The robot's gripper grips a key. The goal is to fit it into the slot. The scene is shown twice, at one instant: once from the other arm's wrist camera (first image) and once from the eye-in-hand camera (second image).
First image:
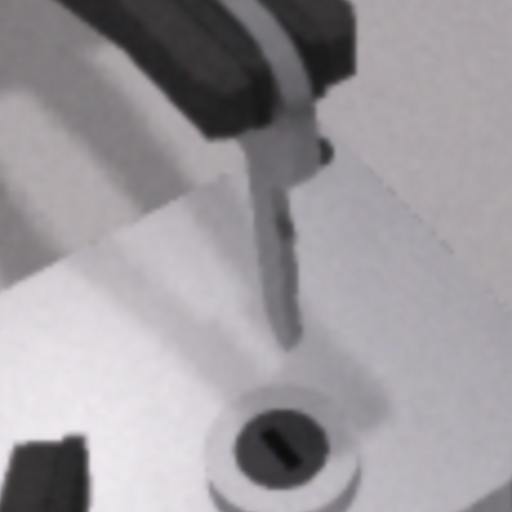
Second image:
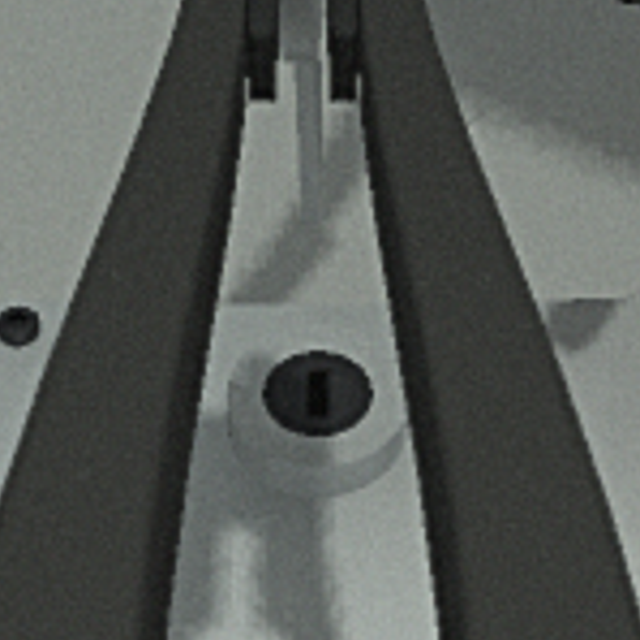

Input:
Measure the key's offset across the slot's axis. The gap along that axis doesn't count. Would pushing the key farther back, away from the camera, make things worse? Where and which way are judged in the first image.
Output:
No
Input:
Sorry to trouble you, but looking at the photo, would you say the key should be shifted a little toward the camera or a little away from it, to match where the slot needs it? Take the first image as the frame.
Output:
away
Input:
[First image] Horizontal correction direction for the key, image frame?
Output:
left
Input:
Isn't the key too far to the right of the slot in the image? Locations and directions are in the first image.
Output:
Yes
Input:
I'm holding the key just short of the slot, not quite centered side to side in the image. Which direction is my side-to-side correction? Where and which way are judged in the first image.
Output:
Leftward.
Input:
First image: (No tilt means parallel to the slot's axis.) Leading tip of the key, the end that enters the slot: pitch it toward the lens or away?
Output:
Away
